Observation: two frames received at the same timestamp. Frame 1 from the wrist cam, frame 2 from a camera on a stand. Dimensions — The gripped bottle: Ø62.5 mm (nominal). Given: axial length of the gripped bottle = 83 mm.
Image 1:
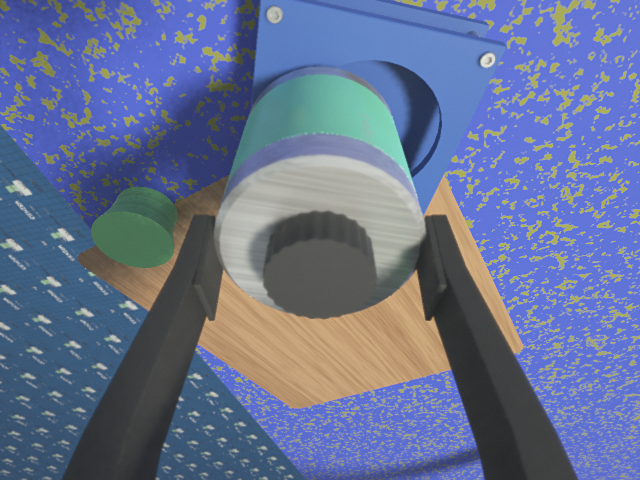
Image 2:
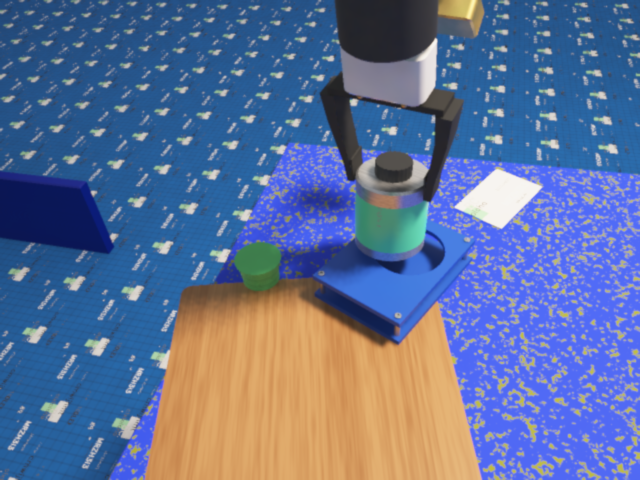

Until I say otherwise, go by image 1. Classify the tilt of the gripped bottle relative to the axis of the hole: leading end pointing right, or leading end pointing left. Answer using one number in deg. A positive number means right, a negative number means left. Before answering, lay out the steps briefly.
Leading end at (320, 140)
50 mm back along its center line: (320, 210)
If it were straight, that would be at (320, 219)
The difference has a component of 0.8 px right
At about 2.96 px/mm, that's 0.8 / 2.96 = 0.3 mm
Its back end leans asin(0.3 / 50) = 0° that way
So: 0
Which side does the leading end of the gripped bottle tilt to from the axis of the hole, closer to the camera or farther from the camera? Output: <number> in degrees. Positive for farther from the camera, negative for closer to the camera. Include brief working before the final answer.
Leading end at (320, 140)
50 mm back along its center line: (320, 210)
If it were straight, that would be at (320, 219)
The difference has a component of 8.9 px closer to the camera
At about 2.25 px/mm, that's 8.9 / 2.25 = 4.0 mm
Its back end leans asin(4.0 / 50) = 5° that way, so its leading end points farther from the camera
So: 5
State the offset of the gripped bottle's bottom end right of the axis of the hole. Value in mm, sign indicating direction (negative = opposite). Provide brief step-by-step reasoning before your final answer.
Leading end at (320, 140), hole at (365, 136)
Gap along the axis ≈ 3.7 mm
Pushed straight in, it lands at (320, 136)
Its miss has a component of 44.6 px left
Scale that way ≈ 2.33 px/mm
Offset = 44.6 / 2.33 = 19.1 mm
So: -19.1
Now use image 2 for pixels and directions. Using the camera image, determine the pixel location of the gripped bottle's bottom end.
(389, 240)
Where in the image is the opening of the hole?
(408, 249)
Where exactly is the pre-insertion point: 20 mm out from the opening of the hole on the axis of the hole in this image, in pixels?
(409, 232)
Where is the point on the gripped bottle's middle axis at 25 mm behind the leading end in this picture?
(390, 218)
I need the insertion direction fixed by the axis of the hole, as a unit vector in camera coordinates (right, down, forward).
[0.06, 0.73, 0.68]
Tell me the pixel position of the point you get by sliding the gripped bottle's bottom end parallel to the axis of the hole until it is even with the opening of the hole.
(389, 243)
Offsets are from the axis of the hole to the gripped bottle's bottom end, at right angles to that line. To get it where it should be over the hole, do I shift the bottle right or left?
right
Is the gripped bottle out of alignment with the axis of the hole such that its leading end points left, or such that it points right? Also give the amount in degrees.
1 degree left
